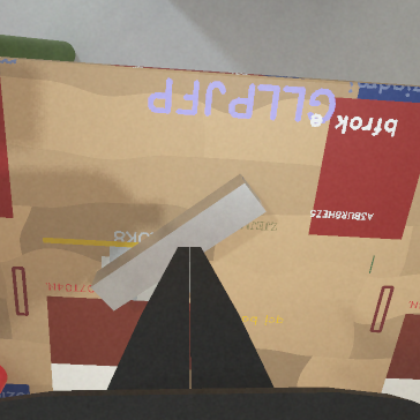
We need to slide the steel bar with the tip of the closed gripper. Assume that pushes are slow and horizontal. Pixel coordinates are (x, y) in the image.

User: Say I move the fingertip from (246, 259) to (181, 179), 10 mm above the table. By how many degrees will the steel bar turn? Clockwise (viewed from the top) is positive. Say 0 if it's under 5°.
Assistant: -39

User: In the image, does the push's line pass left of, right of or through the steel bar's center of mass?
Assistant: Right of it

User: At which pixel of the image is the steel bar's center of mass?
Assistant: (175, 243)
